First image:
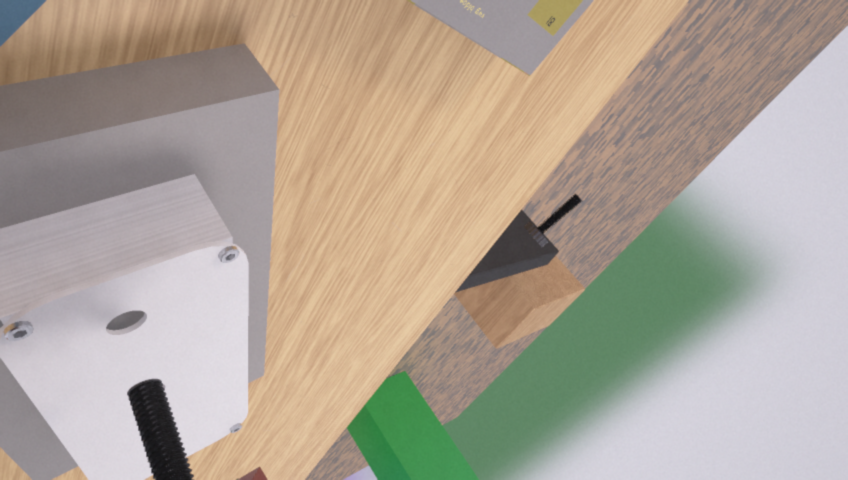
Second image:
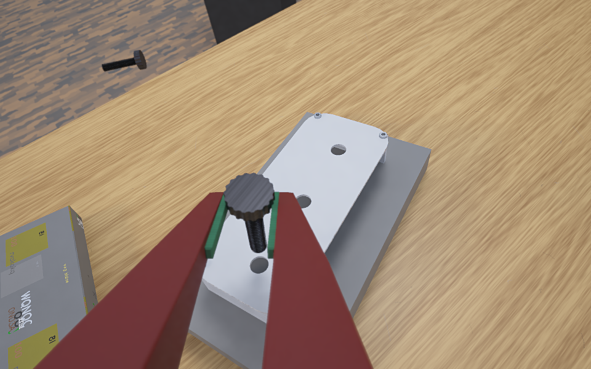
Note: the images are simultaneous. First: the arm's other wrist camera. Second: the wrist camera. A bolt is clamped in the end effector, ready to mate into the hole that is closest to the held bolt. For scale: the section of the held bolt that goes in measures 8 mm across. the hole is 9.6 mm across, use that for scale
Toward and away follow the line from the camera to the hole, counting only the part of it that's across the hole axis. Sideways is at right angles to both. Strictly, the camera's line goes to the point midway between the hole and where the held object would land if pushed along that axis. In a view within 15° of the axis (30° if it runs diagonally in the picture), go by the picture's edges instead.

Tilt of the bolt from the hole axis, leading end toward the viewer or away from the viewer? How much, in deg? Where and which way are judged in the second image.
away, 2°
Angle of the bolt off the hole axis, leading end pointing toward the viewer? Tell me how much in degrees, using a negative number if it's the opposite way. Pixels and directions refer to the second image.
-2
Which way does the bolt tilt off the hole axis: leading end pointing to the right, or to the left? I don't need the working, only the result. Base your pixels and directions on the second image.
left
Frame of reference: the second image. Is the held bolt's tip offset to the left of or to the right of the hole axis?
right
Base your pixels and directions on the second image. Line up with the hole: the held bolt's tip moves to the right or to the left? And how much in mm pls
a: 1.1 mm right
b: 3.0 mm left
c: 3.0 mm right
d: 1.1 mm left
b
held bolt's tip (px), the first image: (144, 386)
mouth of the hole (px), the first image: (126, 322)
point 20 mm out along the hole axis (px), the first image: (157, 389)
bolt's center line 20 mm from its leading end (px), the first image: (170, 466)
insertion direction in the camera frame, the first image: [-0.56, -0.72, 0.40]
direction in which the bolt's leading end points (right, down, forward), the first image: [-0.48, -0.78, 0.40]
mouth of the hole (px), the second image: (259, 264)
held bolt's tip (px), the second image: (258, 246)
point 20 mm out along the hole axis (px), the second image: (250, 244)
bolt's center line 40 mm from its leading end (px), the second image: (249, 193)
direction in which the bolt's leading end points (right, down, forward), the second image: [0.01, 0.63, 0.78]
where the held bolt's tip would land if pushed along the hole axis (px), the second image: (265, 263)
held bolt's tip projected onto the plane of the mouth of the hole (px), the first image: (119, 330)
